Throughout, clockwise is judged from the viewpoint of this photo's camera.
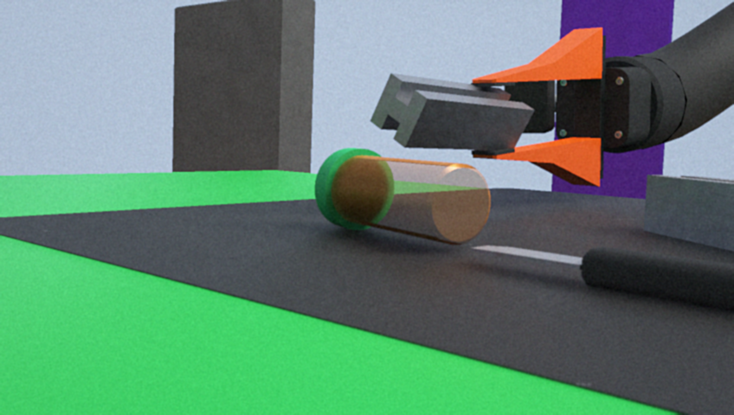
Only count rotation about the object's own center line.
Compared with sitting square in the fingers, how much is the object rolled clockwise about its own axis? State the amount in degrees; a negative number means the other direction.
28.0

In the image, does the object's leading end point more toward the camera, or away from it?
Toward

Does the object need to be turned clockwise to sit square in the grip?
No
